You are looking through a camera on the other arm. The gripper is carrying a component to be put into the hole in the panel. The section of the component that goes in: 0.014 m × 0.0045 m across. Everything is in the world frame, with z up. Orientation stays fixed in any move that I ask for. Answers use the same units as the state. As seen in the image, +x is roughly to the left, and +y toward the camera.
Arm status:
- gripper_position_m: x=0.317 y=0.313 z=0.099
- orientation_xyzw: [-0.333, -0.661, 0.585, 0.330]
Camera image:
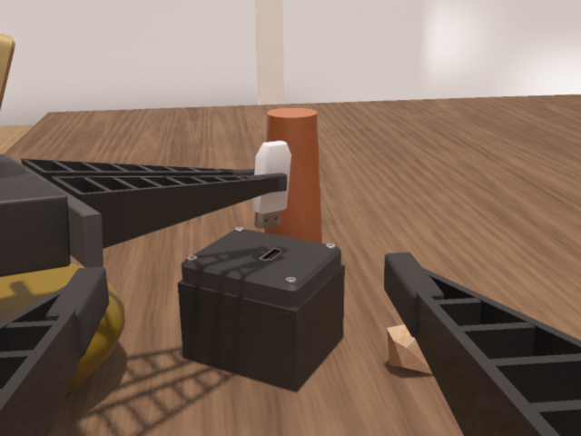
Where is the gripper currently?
x=0.317 y=0.313 z=0.099
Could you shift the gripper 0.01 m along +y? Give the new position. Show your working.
Now at x=0.317 y=0.313 z=0.099
Move by x=0.000 y=0.010 z=0.000
x: 0.317 + 0.000 = 0.317
y: 0.313 + 0.010 = 0.323
z: 0.099 + 0.000 = 0.099
Answer: x=0.317 y=0.323 z=0.099
